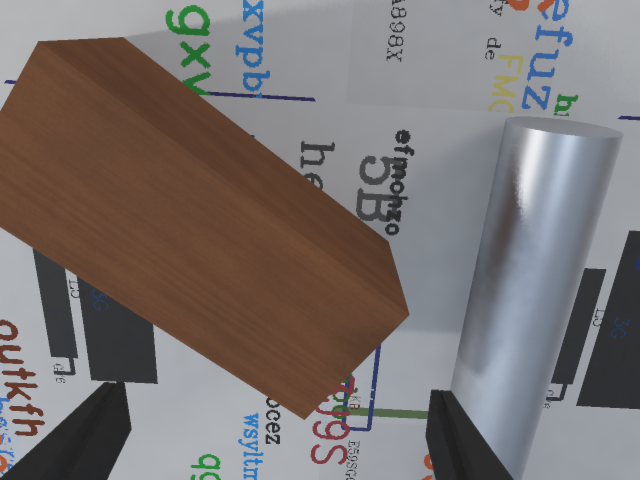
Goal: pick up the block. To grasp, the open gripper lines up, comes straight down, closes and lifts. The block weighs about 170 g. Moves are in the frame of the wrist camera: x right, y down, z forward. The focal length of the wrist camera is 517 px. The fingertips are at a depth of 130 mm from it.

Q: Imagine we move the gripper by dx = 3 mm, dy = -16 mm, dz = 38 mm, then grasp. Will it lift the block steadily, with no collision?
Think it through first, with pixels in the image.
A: Open fingertips: (179, 318) and (411, 323)
Their height above the table: 34 mm
Way in: a finger hits the block at (156, 326).
Answer: No.

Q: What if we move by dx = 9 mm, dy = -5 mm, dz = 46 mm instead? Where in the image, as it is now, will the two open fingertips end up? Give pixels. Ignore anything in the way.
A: (206, 348) and (426, 353)

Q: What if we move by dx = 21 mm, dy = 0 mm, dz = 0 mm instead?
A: (214, 405) and (513, 412)

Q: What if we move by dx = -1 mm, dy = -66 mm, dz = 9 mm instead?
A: (137, 148) and (417, 154)

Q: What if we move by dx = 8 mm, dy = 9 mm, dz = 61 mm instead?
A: (212, 377) and (415, 382)
